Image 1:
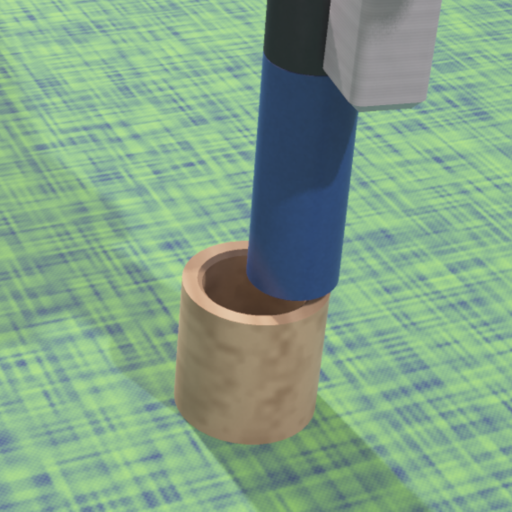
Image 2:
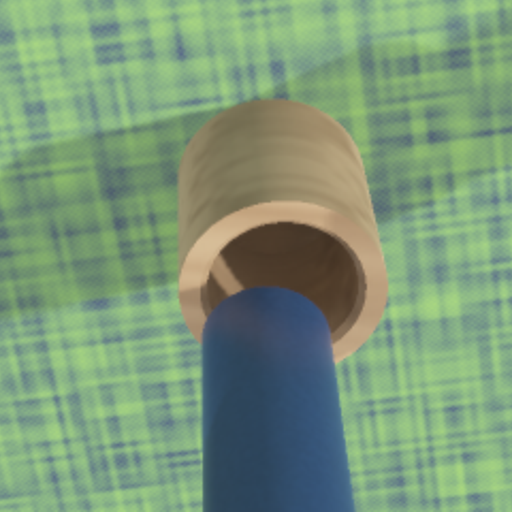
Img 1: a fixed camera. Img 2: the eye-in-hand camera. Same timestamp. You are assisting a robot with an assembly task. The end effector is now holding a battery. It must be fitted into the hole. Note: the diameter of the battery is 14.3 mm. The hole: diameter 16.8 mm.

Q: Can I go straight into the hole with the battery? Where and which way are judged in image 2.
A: Not yet. Move the battery 2.4 mm to the right and 4.9 mm nearer to the camera. Then guide it straight in.
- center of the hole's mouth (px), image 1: [256, 281]
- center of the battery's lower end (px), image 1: [292, 275]
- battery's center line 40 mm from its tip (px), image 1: [314, 41]
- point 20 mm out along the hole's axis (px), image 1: [267, 169]
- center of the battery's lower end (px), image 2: [265, 339]
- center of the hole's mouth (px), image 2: [283, 291]
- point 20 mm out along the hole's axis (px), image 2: [297, 412]
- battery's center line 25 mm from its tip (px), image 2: [277, 497]
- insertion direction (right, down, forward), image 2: [0.00, -0.38, 0.93]
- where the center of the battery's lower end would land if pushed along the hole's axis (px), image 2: [264, 329]
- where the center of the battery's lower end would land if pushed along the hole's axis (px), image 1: [291, 284]
